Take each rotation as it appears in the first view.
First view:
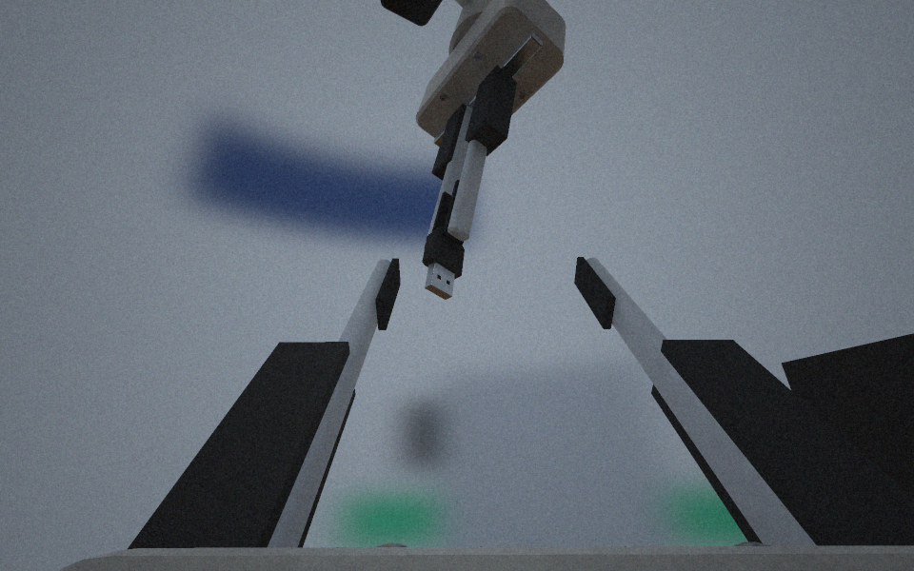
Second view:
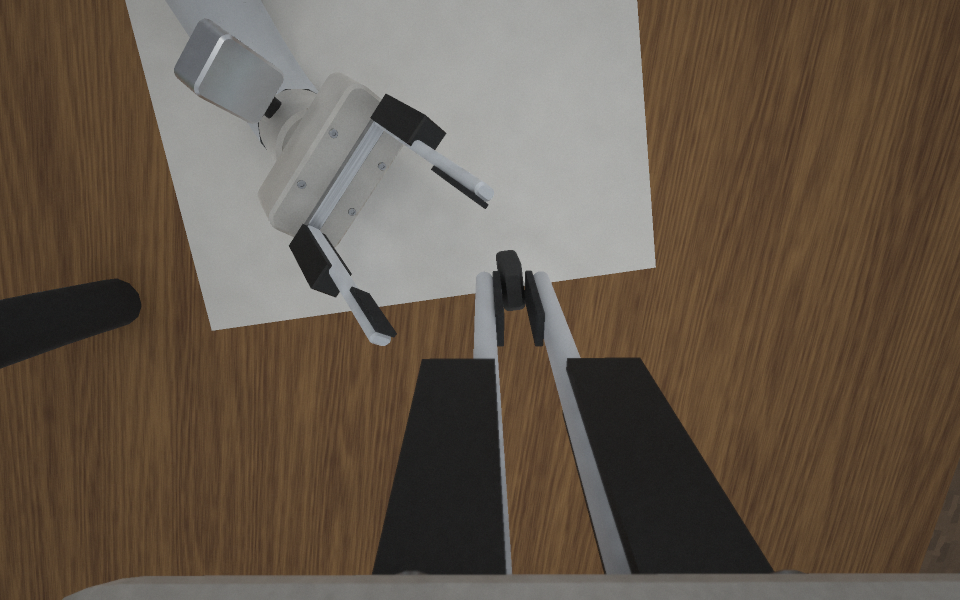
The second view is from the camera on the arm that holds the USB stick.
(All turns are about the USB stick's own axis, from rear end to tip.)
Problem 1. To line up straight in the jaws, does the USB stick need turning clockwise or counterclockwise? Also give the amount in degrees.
Counterclockwise, 7.4°
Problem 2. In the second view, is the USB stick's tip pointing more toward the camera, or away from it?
Away
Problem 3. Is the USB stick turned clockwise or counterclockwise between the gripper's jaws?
Clockwise
